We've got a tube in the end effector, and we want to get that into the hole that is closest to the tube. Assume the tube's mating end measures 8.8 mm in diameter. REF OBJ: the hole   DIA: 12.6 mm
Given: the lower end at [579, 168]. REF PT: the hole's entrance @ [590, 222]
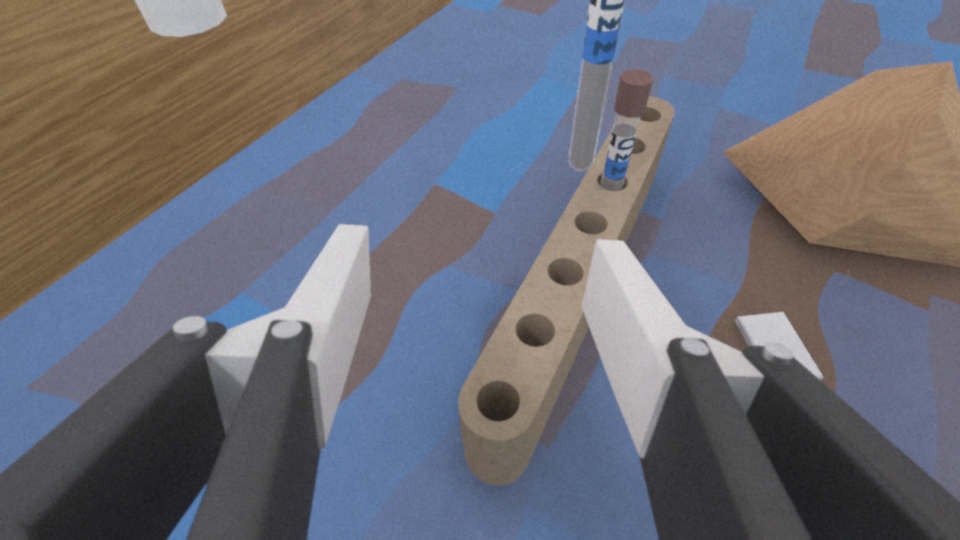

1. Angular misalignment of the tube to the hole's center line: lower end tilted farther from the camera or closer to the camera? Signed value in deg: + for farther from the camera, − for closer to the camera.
0
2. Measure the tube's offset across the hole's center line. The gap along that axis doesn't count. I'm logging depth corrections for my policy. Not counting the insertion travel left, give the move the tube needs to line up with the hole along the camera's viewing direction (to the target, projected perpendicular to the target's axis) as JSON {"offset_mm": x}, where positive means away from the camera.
{"offset_mm": -2.3}
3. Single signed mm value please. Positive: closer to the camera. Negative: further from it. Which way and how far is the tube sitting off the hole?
-2.3
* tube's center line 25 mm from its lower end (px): [590, 104]
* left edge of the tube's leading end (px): [573, 167]
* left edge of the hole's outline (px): [574, 219]
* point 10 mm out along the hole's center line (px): [595, 203]
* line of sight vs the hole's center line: 46°
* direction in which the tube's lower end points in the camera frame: [0.02, 0.64, 0.77]
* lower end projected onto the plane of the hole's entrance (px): [571, 215]
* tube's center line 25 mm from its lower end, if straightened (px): [590, 104]
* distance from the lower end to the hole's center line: 7.9 mm
